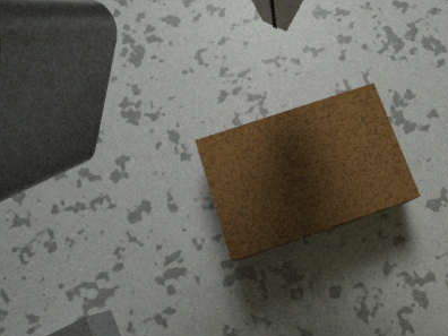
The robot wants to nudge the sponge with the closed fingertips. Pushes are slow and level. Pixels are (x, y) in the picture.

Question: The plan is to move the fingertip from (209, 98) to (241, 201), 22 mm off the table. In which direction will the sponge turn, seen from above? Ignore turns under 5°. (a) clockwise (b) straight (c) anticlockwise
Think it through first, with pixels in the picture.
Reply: In the picture, it goes mostly down.
The center of mass is at (304, 173).
The push's line passes left of the center of mass.
Pushing down, left of the center of mass, turns it counterclockwise.
Answer: c
